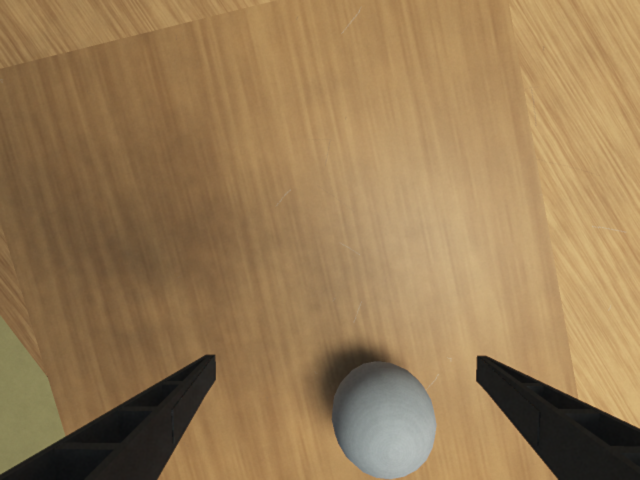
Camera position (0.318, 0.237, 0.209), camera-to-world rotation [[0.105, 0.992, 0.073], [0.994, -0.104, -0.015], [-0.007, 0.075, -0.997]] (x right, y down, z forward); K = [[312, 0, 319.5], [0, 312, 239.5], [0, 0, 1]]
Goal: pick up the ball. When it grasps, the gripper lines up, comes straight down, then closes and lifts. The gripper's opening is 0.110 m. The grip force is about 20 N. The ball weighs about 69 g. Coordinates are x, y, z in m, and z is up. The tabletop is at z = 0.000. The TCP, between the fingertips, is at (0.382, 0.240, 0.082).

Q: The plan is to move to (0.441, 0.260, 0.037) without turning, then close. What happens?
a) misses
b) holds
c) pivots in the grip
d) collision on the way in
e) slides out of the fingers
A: b

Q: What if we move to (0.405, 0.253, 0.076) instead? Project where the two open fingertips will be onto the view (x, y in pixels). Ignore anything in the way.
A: (256, 408) and (503, 409)

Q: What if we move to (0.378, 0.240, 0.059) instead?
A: (230, 337) and (453, 338)

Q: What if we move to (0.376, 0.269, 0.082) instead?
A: (284, 346) and (546, 348)

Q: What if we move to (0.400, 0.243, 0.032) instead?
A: (253, 354) and (441, 355)

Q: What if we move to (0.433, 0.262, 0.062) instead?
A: (287, 442) and (509, 444)
